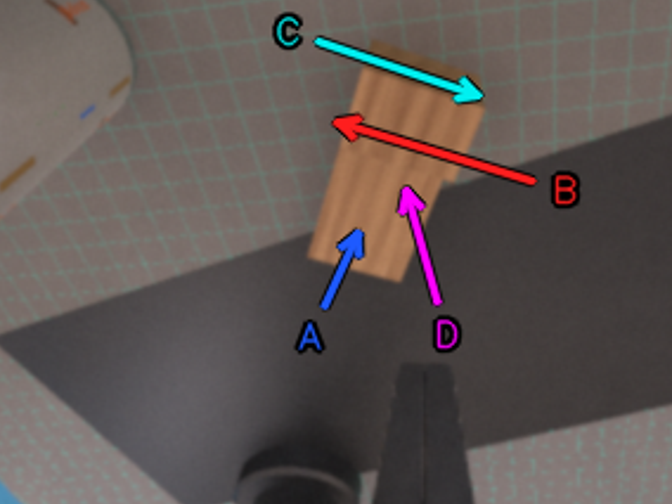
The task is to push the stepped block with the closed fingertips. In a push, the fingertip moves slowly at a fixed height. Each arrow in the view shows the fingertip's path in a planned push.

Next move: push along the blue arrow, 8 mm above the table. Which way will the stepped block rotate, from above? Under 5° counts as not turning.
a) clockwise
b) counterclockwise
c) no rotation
c
